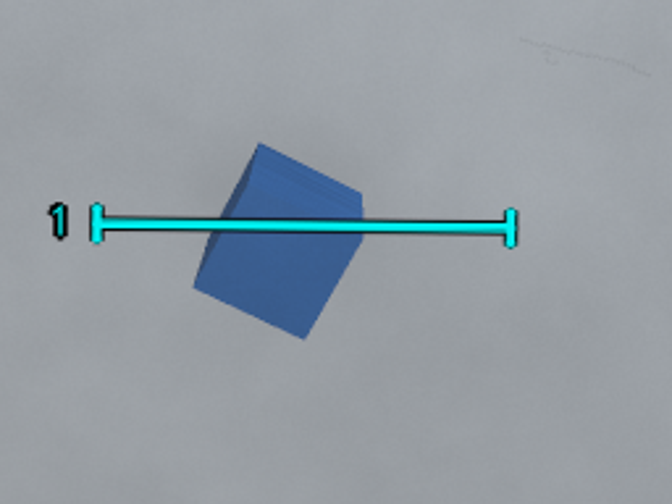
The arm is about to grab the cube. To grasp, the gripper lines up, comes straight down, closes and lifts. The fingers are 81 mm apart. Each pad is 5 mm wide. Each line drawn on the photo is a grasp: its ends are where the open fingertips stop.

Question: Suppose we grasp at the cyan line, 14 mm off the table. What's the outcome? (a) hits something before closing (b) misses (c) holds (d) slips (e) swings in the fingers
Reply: c
